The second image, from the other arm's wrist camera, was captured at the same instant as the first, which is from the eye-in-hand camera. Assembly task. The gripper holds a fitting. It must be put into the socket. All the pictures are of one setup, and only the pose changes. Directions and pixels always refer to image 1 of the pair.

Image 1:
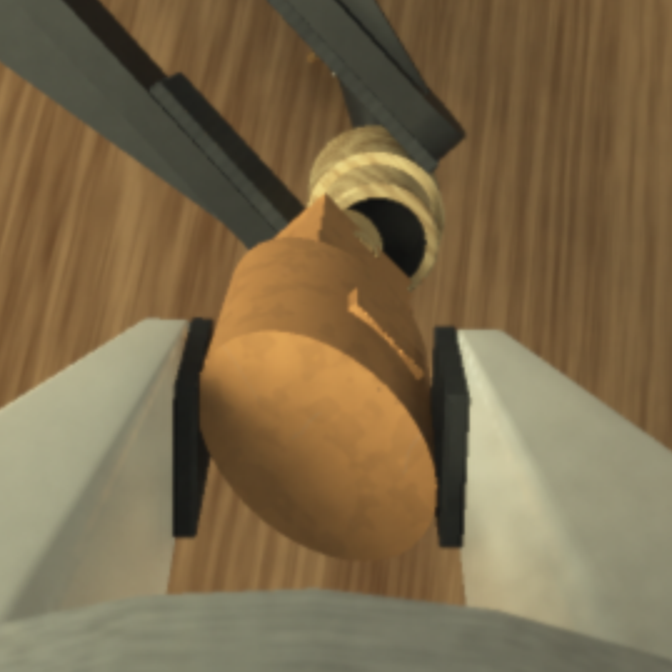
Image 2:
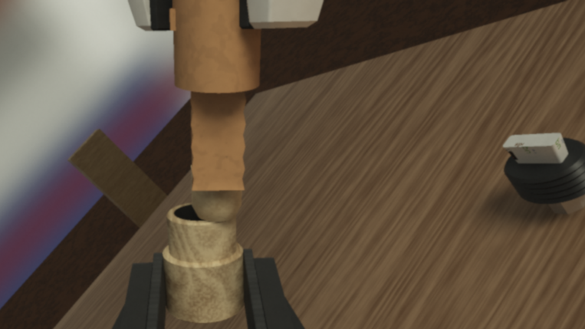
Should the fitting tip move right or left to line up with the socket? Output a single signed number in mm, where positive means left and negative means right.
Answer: -4.9
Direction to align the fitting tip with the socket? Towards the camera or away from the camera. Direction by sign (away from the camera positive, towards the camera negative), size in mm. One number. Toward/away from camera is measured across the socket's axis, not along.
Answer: 0.5
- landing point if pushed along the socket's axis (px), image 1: [339, 241]
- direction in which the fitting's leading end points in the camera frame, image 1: [0.07, -0.16, 0.98]

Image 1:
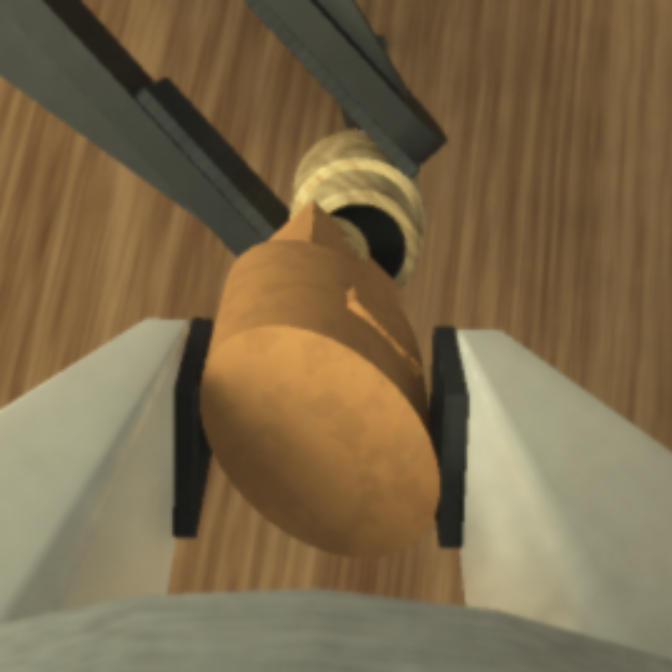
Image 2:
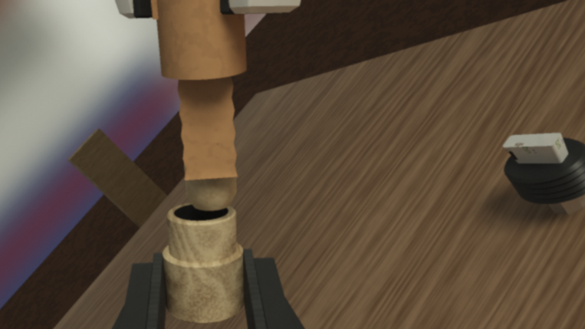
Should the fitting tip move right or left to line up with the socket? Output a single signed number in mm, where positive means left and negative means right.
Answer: -4.3
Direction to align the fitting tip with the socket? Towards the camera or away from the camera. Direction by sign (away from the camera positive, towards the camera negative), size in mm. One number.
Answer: 0.8
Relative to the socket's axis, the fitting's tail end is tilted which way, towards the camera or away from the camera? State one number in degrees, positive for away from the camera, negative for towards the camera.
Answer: -2.4
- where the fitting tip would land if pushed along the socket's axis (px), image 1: [326, 242]
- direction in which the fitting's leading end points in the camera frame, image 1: [0.03, -0.13, 0.99]

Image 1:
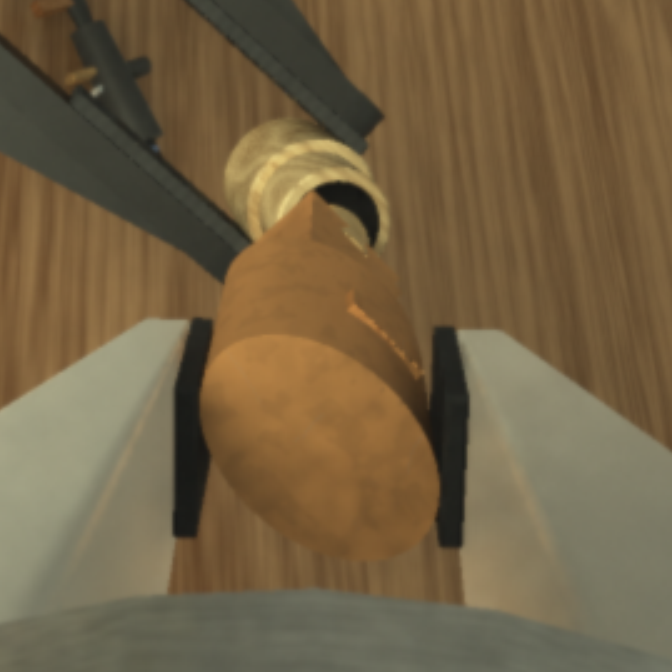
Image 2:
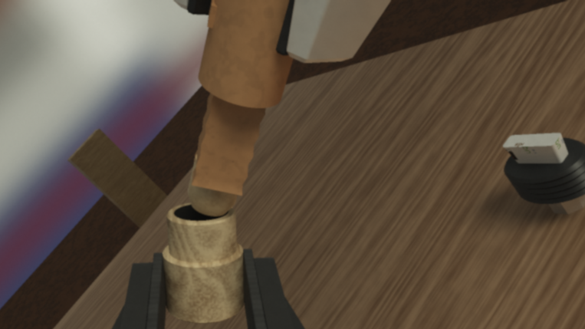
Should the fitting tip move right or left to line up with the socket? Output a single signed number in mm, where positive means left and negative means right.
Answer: -1.7
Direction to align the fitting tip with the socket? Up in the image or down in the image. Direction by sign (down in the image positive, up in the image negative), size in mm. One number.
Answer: -0.9
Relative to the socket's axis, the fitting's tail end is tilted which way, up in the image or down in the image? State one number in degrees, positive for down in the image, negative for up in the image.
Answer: 2.4
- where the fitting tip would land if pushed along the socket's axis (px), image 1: [322, 235]
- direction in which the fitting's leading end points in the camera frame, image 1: [0.03, -0.17, 0.98]

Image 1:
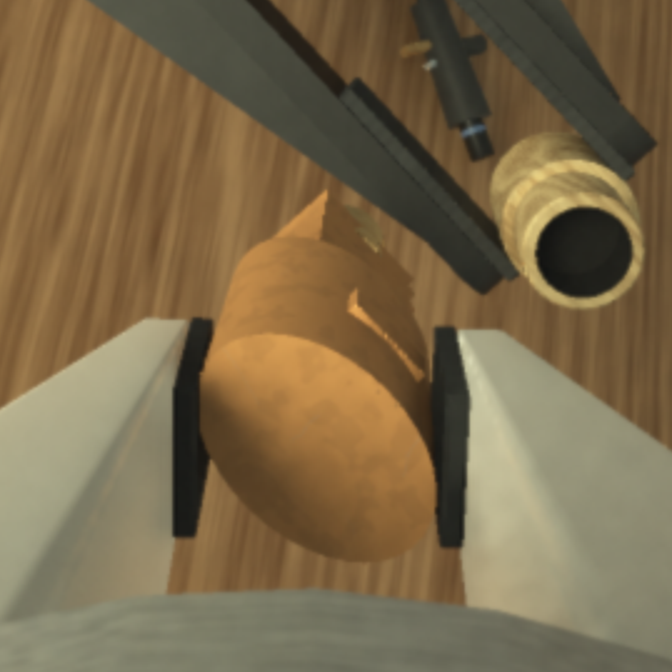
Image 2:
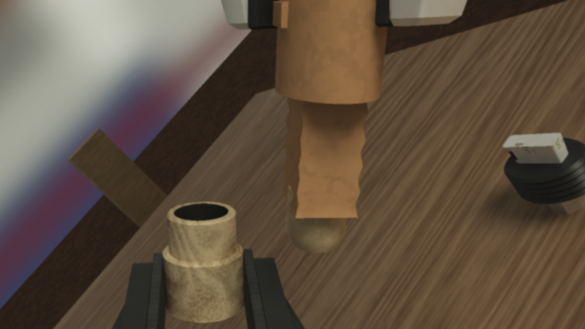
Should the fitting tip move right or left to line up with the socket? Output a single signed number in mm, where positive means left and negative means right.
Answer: -29.8
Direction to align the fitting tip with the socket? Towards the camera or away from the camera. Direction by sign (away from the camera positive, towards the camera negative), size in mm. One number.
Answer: 9.9
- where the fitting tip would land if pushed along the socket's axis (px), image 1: [342, 237]
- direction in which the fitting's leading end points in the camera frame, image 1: [0.08, -0.17, 0.98]

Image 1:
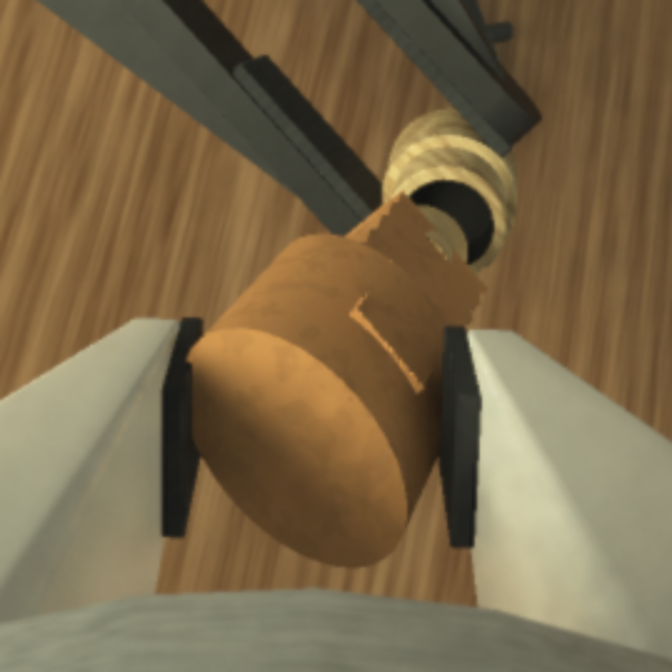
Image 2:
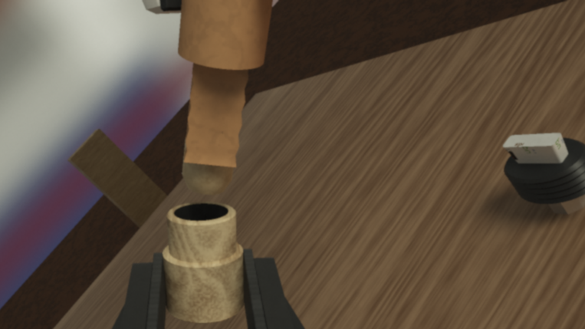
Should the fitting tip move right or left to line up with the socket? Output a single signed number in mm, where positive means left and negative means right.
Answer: -2.0
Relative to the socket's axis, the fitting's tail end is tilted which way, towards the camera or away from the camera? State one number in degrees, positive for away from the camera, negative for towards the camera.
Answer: 1.6
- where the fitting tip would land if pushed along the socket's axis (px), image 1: [431, 222]
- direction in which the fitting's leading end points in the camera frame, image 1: [0.33, -0.18, 0.93]

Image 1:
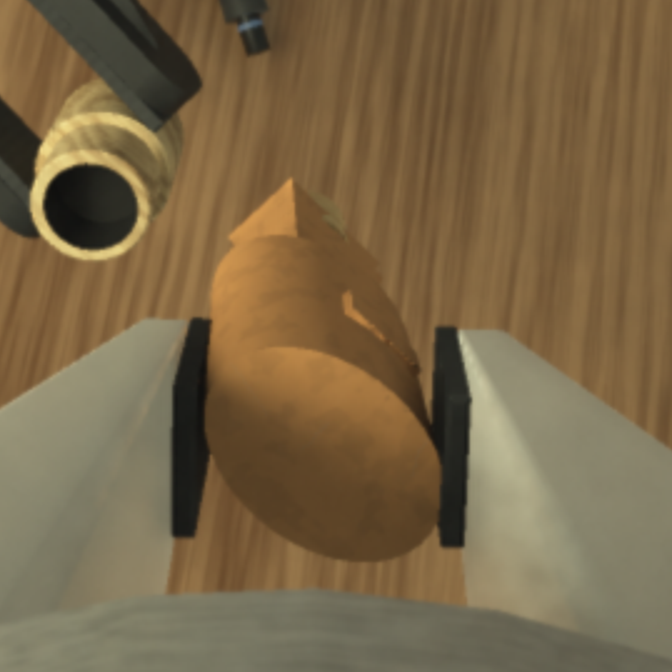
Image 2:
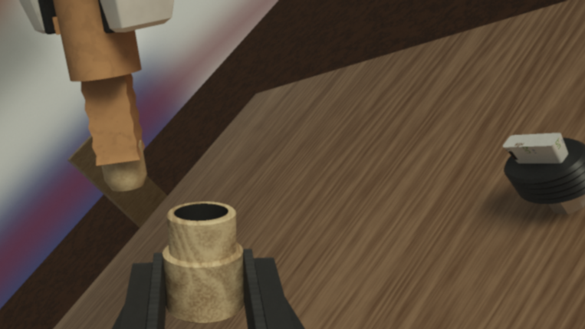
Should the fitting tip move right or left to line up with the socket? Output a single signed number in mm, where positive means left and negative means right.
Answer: 27.2
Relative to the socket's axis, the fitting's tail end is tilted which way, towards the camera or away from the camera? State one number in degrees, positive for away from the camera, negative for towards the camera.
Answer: -4.6
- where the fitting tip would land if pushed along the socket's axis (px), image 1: [301, 218]
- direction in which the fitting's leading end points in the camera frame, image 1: [-0.04, -0.23, 0.97]
